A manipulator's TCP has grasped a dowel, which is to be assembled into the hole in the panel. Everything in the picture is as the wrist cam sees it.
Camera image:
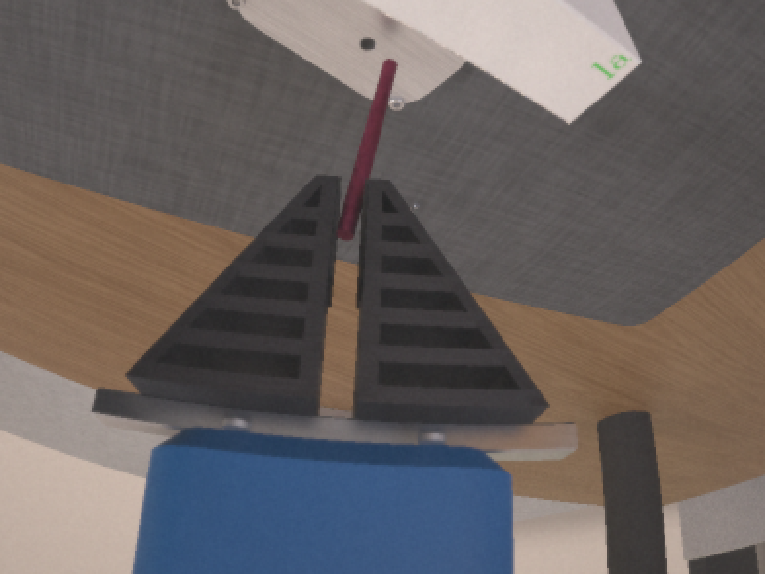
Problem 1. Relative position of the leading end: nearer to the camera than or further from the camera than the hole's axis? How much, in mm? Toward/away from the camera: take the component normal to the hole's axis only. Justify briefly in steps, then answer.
Leading end at (390, 64), hole at (367, 45)
Gap along the axis ≈ 8.8 mm
Pushed straight in, it lands at (390, 46)
Its miss has a component of 0.9 px further from the camera
Scale that way ≈ 2.63 px/mm
Offset = 0.9 / 2.63 = 0.3 mm
So: 0.3 mm further
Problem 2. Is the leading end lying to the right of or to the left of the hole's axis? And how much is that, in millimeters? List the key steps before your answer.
Leading end at (390, 64), hole at (367, 45)
Gap along the axis ≈ 8.8 mm
Pushed straight in, it lands at (390, 46)
Its miss has a component of 23.1 px to the right
Scale that way ≈ 3.3 px/mm
Offset = 23.1 / 3.3 = 7.0 mm
So: 7.0 mm right
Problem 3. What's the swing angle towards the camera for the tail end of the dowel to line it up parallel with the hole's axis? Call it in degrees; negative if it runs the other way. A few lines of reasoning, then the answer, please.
If it were straight, the dowel would be seen about 38° from end-on
It's seen about 40° from end-on
Its tail end leans 40 - 38 = 2° further from the camera, so its leading end points nearer to the camera
So: 2
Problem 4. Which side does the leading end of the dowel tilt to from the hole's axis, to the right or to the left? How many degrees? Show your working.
Leading end at (390, 64)
50 mm back along its center line: (355, 196)
If it were straight, that would be at (387, 198)
The difference has a component of 32.6 px to the left
At about 4.24 px/mm, that's 32.6 / 4.24 = 7.7 mm
Its tail end leans asin(7.7 / 50) = 9° that way, so its leading end points to the right
So: 9 degrees right
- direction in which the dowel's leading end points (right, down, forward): [0.21, -0.75, 0.63]
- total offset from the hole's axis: 7.0 mm
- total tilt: 9 degrees
